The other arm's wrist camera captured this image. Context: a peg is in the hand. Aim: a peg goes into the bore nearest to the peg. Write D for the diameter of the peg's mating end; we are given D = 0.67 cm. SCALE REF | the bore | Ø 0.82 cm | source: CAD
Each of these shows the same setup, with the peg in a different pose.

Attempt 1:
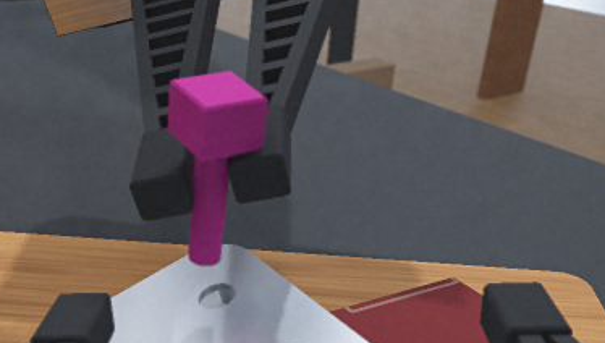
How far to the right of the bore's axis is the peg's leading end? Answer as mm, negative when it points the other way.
0
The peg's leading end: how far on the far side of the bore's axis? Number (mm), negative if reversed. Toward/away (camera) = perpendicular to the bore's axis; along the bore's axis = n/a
0
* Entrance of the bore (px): (216, 295)
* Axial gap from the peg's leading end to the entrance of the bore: 10 mm

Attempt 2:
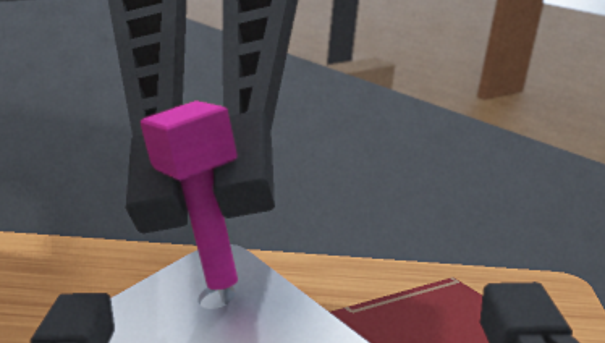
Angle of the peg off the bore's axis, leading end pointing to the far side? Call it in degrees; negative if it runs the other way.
-13
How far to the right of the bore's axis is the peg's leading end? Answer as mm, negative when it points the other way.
2
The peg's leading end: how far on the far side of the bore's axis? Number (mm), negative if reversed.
-1
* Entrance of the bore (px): (216, 295)
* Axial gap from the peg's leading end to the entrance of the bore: 4 mm

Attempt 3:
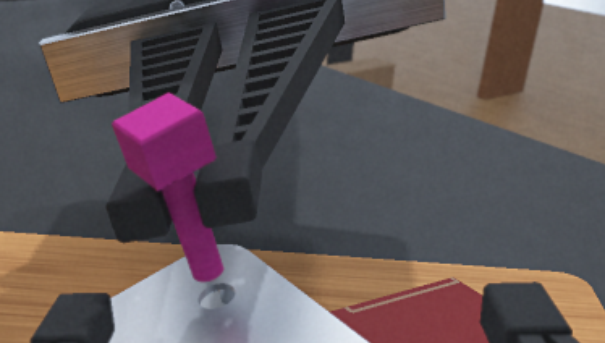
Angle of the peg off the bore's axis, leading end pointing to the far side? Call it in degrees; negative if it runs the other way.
0
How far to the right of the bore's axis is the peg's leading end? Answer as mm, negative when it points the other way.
0
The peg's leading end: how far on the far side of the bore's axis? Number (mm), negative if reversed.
0
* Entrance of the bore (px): (216, 295)
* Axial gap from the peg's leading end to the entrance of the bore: 7 mm

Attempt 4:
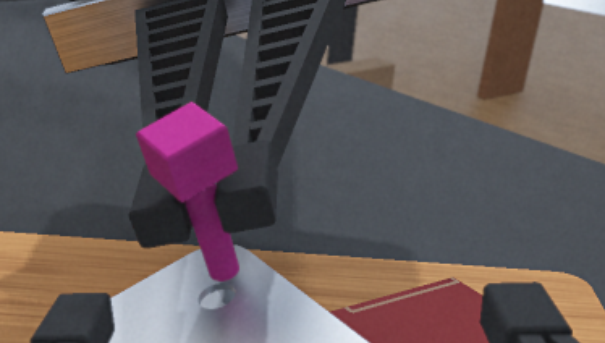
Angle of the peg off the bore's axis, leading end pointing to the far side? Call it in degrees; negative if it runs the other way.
5
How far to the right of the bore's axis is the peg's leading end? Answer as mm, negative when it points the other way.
3
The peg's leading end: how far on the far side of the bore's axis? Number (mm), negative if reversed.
4
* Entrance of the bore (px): (216, 295)
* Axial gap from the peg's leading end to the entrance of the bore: 3 mm

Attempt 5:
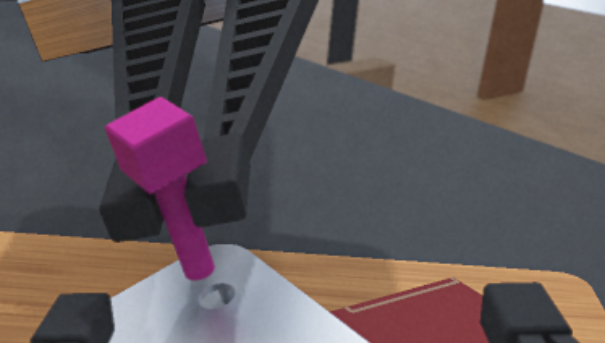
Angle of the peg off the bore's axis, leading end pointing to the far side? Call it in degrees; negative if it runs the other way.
1
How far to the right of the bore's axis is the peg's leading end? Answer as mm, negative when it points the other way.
-2
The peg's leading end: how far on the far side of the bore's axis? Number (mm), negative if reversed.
3
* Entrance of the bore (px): (216, 295)
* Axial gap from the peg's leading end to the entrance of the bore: 5 mm
